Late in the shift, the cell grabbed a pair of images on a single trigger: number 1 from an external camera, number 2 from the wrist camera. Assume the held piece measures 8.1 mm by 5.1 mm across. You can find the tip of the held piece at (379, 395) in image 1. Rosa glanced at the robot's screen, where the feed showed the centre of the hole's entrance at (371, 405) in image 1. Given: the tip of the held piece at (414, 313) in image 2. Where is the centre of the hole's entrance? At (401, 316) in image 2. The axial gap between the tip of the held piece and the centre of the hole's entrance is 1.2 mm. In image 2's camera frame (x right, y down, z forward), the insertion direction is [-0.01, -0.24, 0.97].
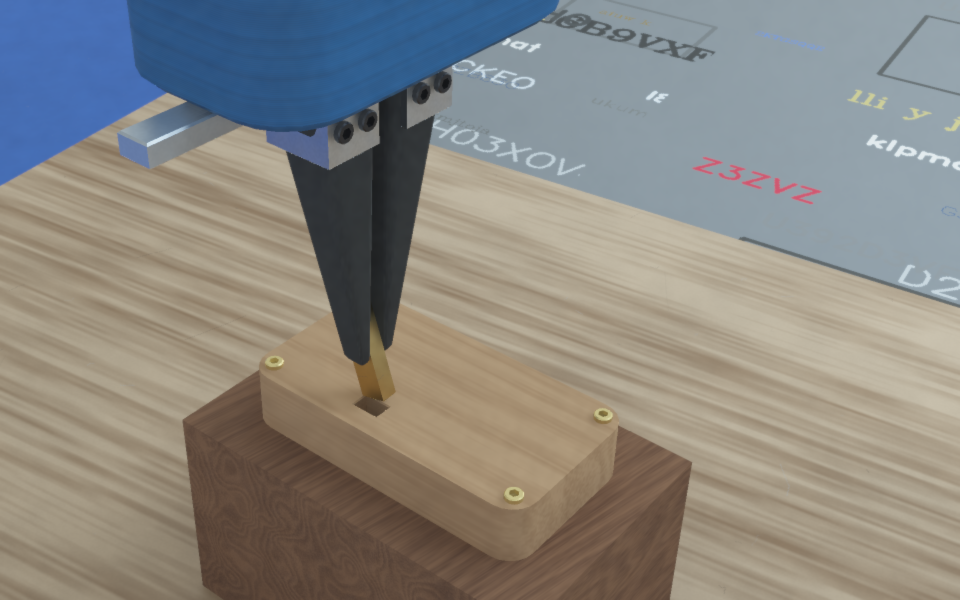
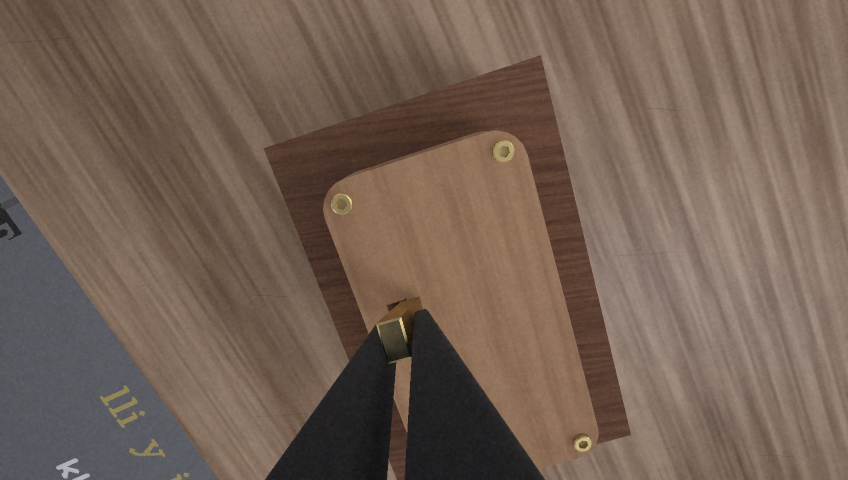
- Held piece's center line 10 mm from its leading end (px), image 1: (371, 364)
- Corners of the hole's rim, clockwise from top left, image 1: (353, 403), (366, 394), (389, 406), (376, 416)
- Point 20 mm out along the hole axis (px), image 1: (370, 347)
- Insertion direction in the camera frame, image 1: [-0.03, 0.82, 0.57]
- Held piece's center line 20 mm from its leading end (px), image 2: (402, 329)
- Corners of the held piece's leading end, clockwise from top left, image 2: (403, 302), (418, 298), (426, 325), (410, 329)
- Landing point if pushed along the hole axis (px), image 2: (414, 312)
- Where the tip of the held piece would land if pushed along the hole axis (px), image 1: (379, 398)
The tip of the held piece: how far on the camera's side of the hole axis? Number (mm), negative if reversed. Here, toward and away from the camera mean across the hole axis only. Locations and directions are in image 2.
1.6
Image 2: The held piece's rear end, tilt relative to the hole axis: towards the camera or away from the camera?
Towards
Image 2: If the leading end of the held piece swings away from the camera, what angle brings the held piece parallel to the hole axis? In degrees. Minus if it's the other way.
-13
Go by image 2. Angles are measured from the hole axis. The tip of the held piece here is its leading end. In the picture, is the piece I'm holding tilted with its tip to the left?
No
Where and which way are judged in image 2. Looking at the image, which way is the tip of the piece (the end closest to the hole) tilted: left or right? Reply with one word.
right
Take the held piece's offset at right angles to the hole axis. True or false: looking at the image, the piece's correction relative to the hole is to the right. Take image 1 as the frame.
False
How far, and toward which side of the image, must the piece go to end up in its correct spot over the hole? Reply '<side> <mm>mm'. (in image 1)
left 2.3mm
